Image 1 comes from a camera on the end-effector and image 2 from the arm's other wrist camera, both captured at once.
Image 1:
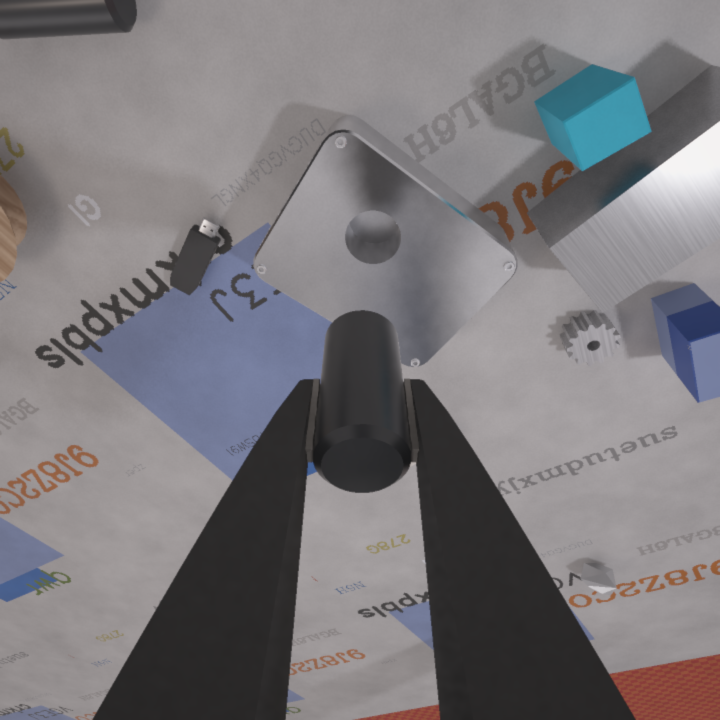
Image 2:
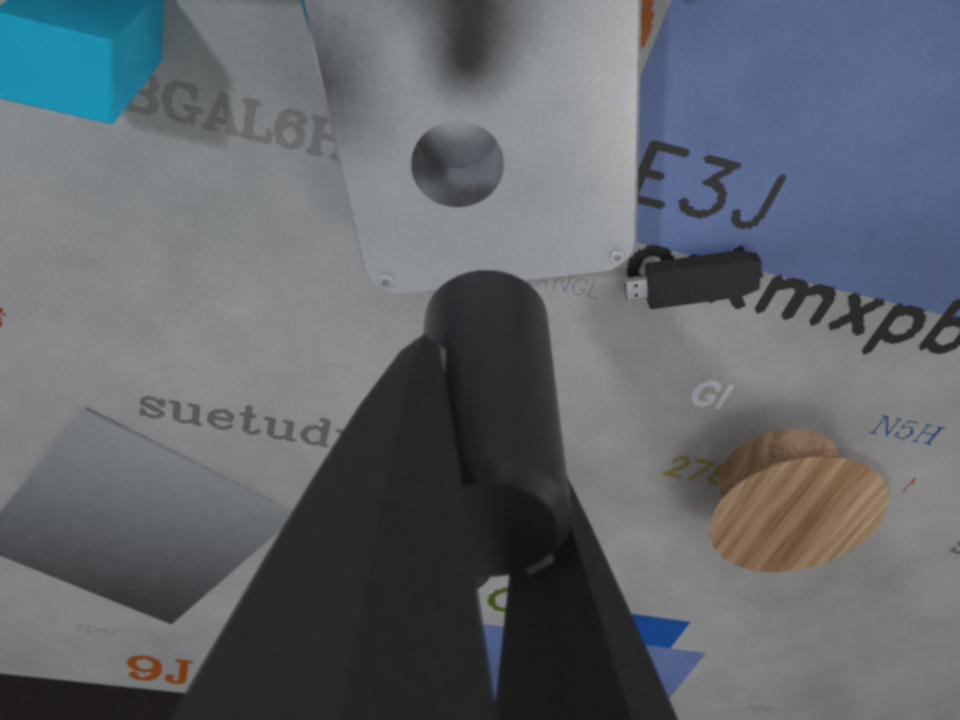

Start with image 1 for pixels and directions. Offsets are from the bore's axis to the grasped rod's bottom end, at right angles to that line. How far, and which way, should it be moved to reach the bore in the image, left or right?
0.7 mm right
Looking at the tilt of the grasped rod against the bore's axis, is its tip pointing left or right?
left
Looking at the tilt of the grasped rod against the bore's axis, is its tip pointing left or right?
left
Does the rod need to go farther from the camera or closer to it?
Closer to the camera, by 4.8 mm.
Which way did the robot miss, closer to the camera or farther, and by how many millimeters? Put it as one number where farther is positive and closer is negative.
+4.8 mm
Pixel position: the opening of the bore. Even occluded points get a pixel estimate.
(372, 238)
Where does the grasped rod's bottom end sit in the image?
(361, 338)
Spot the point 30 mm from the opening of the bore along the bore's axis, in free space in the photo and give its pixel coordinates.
(370, 270)
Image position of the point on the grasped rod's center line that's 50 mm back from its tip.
(362, 462)
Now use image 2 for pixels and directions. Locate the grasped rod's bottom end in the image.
(486, 317)
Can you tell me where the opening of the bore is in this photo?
(457, 165)
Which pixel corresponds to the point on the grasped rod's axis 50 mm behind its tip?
(488, 525)
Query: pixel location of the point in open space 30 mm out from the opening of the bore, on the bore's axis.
(459, 226)
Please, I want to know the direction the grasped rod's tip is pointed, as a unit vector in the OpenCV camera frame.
[0.00, -0.59, 0.80]
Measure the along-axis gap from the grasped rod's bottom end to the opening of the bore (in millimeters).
67.1 mm
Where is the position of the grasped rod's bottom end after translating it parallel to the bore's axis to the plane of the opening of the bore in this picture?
(474, 156)
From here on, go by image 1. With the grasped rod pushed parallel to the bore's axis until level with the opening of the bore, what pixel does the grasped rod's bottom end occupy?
(370, 249)
